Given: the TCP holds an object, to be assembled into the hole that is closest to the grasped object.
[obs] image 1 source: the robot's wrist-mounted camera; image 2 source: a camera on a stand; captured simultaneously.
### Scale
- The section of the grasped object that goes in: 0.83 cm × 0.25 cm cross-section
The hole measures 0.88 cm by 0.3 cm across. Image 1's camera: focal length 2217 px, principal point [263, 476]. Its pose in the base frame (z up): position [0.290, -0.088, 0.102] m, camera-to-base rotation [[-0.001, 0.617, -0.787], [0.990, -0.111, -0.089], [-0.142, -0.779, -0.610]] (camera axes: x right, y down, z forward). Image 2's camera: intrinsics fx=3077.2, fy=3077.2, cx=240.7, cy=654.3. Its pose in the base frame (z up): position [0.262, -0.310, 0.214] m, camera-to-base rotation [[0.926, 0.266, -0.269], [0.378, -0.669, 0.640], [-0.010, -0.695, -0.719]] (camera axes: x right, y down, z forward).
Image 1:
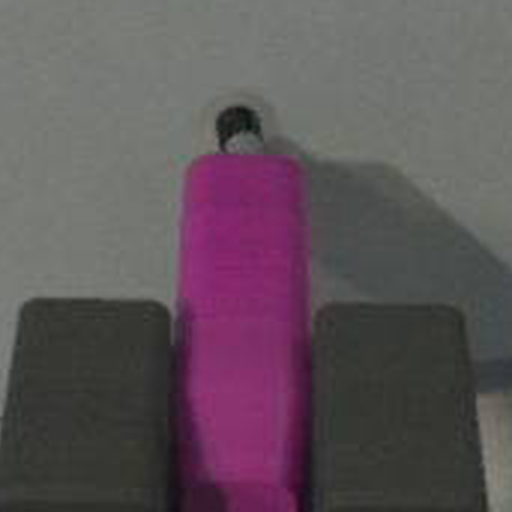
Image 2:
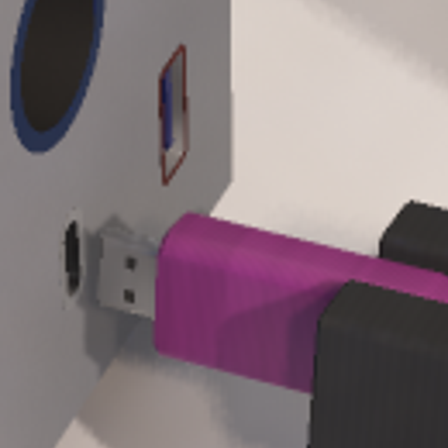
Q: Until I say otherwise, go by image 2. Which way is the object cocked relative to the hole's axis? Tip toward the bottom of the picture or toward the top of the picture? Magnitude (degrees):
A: 0.0°
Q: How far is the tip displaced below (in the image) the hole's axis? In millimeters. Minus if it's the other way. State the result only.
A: -0.1
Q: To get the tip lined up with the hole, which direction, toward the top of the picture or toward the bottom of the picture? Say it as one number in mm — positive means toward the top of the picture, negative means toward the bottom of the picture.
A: -0.1
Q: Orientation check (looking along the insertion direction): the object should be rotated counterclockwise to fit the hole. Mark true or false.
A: True
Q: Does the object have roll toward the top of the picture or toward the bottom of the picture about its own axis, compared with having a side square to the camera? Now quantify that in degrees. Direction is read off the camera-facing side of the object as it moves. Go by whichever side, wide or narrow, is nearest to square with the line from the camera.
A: 32.4° down
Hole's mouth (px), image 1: [244, 161]
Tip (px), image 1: [244, 184]
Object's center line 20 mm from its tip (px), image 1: [241, 353]
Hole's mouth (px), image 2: [72, 259]
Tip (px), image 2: [103, 265]
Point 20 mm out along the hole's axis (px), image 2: [264, 307]
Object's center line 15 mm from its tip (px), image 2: [247, 302]
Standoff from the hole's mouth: 3.3 mm
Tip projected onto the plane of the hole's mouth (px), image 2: [72, 257]
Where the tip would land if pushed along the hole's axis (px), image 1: [244, 160]
